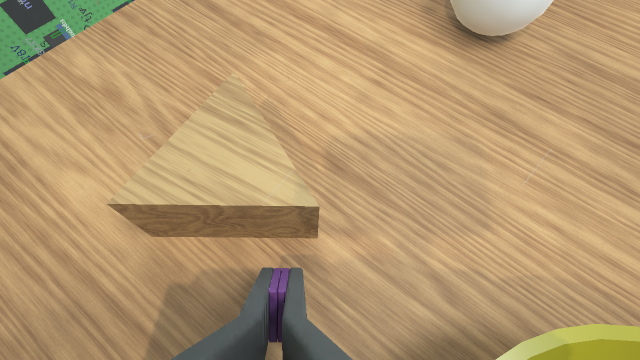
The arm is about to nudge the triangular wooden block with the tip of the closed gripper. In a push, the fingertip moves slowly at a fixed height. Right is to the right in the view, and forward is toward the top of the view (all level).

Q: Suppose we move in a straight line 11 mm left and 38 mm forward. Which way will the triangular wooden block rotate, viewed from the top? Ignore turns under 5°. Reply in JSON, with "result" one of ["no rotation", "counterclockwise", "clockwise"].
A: {"result": "counterclockwise"}

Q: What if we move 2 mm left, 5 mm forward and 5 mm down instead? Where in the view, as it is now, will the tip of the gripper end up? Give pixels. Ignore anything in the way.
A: (278, 279)

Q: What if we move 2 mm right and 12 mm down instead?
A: (288, 295)
